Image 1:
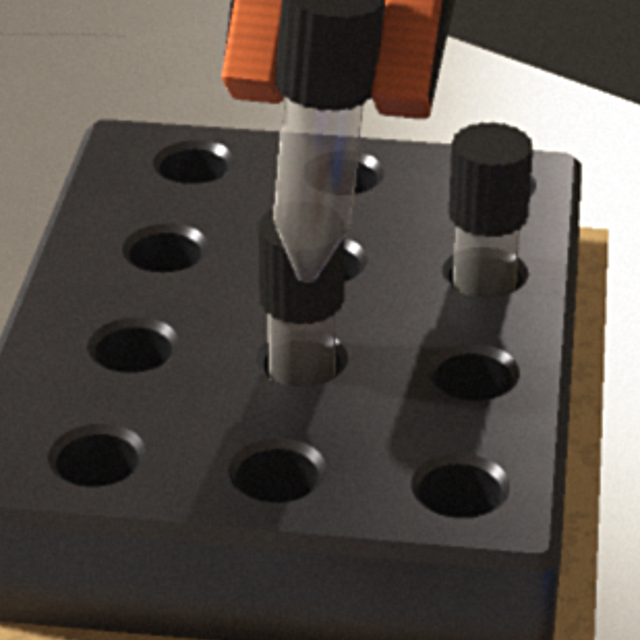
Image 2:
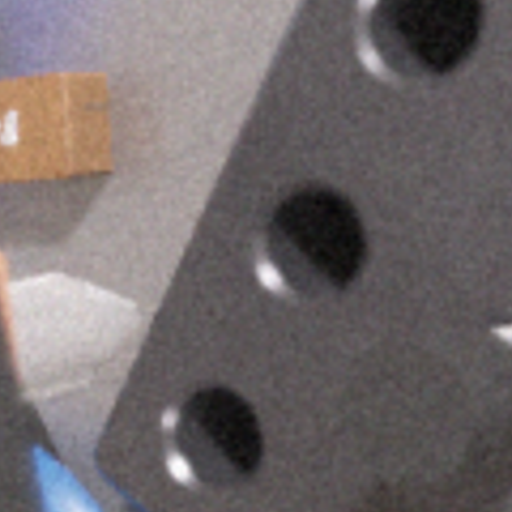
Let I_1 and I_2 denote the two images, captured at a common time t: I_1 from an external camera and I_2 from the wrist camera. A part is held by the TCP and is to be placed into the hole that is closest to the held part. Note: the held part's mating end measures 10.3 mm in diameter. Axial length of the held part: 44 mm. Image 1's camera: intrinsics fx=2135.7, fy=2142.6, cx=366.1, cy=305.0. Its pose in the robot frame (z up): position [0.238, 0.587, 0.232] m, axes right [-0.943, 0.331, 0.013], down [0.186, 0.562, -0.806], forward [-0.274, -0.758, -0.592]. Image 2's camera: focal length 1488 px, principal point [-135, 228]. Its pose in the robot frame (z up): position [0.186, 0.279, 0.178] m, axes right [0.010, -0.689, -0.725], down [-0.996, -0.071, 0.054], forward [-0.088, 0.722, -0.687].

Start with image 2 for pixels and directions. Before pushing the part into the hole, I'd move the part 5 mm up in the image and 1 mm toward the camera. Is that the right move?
Not yet. Tilt the part's rear end 4° up in the image and 3° toward the camera, pivoting on its tip. Then make that move, and push it straight in.
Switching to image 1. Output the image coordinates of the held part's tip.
[306, 276]
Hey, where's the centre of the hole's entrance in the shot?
[277, 469]
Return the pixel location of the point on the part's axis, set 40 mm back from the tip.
[331, 18]
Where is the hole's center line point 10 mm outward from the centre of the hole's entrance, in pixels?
[276, 416]
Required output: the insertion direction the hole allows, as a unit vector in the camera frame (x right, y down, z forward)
[-0.01, 0.81, 0.59]
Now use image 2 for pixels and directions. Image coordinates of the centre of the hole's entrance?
[308, 244]
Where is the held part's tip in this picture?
[128, 314]
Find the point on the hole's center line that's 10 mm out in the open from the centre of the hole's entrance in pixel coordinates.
[259, 249]
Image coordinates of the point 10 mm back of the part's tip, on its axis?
[57, 331]
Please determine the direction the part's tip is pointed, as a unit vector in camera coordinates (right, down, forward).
[0.75, -0.12, 0.65]
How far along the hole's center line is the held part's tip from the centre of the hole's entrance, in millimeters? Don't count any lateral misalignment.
33 mm
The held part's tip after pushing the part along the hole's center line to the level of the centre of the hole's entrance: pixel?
[309, 286]
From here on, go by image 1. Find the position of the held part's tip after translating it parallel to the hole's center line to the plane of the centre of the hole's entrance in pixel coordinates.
[307, 462]
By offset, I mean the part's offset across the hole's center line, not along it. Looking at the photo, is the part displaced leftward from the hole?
No
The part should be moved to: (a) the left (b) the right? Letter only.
a
